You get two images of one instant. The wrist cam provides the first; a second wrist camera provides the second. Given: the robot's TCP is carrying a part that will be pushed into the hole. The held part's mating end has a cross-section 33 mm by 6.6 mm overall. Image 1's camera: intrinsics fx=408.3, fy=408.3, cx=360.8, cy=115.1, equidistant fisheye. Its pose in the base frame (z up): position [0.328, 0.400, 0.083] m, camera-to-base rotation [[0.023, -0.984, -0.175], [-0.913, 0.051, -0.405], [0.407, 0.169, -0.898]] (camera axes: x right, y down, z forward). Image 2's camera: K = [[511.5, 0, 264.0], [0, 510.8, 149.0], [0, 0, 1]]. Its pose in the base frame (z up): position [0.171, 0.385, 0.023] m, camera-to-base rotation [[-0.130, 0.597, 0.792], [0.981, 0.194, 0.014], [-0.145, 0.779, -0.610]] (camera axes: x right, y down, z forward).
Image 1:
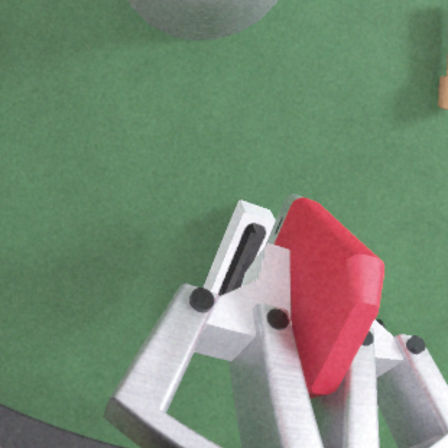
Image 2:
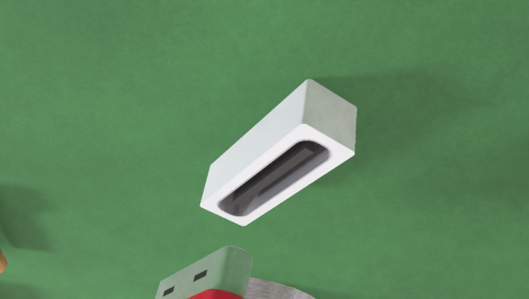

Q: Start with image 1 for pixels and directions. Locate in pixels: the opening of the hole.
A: (239, 267)
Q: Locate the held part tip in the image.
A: (276, 245)
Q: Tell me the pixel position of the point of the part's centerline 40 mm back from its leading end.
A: (325, 323)
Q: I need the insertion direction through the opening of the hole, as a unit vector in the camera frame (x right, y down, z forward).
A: [-0.41, -0.17, 0.90]
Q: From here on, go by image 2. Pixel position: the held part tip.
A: (202, 270)
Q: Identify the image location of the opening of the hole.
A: (268, 182)
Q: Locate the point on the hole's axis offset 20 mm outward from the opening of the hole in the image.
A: (253, 274)
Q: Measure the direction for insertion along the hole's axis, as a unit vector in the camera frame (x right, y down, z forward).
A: [0.15, -0.78, 0.61]
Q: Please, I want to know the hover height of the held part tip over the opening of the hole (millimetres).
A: 15 mm
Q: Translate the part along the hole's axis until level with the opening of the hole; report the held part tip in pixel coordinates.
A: (217, 209)
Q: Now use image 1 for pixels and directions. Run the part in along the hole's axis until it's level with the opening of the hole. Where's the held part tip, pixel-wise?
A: (265, 224)
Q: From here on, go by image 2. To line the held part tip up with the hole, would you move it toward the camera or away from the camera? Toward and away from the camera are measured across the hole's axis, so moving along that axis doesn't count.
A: Toward
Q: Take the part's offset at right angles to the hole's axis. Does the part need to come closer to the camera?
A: Yes.
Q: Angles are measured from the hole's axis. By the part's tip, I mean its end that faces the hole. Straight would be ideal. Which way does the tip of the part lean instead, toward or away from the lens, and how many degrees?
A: Toward the lens, 3°
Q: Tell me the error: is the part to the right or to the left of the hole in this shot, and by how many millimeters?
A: To the left, 10 millimeters
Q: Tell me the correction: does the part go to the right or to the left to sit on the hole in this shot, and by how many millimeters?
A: To the right, 10 millimeters
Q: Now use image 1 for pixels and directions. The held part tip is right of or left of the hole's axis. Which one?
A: Right
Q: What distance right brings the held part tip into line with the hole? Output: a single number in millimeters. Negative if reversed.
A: -13
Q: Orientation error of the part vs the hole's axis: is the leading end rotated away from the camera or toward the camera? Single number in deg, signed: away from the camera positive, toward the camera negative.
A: 2
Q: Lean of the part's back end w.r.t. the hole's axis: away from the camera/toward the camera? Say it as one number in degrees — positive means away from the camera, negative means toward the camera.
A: -2
